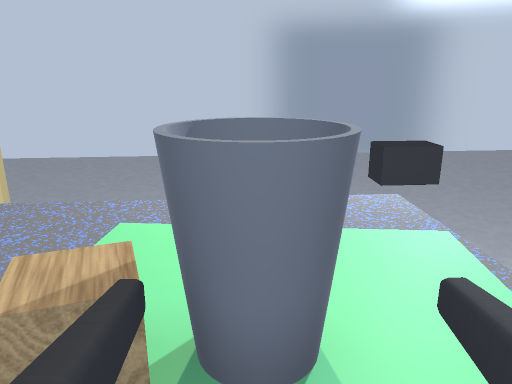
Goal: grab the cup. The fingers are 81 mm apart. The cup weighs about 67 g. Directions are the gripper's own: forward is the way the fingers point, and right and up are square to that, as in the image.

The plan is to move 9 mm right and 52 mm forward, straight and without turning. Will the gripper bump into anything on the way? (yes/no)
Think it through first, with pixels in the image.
Path of the gripper's tip: (291, 295) to (303, 226)
Height above the table: 57 mm to 57 mm
After 32 mm, a finger hits the cup at (184, 239).
Answer: yes
